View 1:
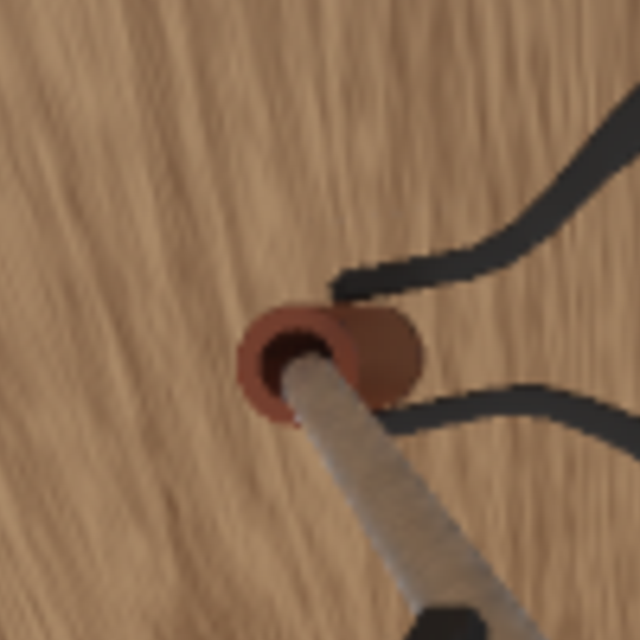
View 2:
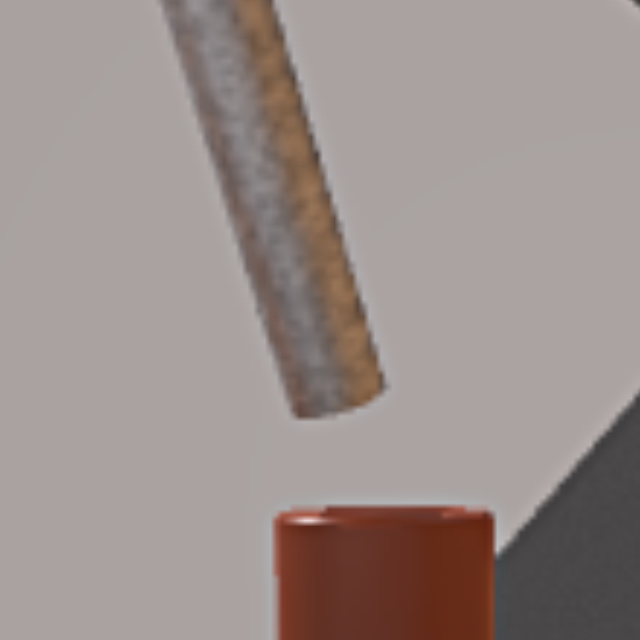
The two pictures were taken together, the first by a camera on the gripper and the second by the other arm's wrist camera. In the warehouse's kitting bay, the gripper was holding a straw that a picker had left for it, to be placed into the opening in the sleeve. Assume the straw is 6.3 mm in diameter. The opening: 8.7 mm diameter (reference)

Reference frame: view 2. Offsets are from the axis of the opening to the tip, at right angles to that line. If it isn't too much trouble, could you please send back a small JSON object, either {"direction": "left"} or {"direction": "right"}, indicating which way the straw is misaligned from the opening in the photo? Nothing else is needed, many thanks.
{"direction": "left"}

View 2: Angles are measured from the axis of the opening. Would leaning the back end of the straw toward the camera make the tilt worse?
Yes

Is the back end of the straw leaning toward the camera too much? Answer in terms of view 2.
Yes

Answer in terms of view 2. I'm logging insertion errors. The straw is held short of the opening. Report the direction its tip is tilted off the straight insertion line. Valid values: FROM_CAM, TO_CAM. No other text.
FROM_CAM

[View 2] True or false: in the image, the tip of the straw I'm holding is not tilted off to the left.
True

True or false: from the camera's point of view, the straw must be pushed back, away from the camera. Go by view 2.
True

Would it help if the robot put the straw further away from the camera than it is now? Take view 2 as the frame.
Yes

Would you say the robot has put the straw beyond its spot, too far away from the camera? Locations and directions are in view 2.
No
